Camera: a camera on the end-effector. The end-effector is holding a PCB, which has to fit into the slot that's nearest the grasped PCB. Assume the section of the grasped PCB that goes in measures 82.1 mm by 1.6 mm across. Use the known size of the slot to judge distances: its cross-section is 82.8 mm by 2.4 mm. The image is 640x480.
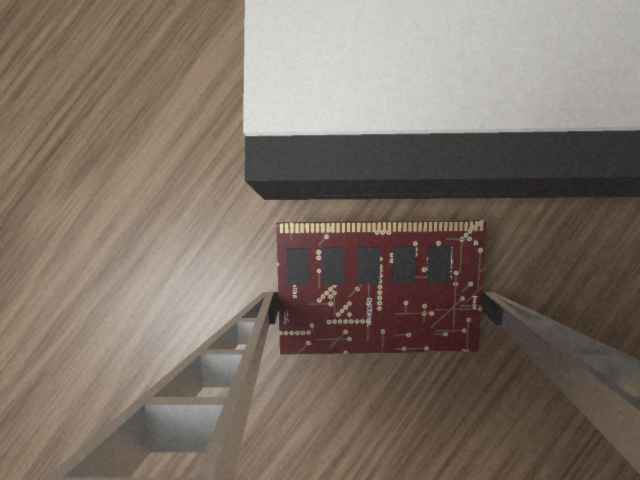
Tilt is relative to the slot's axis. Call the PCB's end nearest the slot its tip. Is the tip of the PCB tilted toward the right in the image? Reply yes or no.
yes

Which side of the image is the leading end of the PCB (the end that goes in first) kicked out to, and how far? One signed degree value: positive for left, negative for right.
-2°

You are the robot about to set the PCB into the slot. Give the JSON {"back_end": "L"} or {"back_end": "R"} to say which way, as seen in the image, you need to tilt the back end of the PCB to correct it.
{"back_end": "R"}

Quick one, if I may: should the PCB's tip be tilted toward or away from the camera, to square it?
Away

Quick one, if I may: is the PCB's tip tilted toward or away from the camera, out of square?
Toward

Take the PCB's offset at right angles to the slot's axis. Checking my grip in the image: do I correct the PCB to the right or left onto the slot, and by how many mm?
Right, 16 mm
